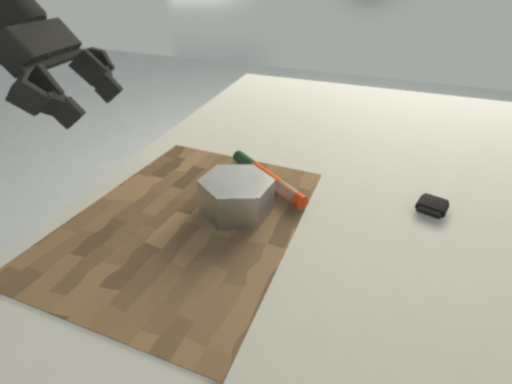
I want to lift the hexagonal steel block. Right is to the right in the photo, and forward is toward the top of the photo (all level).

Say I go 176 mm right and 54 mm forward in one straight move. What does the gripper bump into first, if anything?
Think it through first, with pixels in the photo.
Path of the gripper's tip: [97, 107] to [268, 98]
Height above the table: 104 mm to 104 mm
Nothing is in the way.
Answer: Nothing
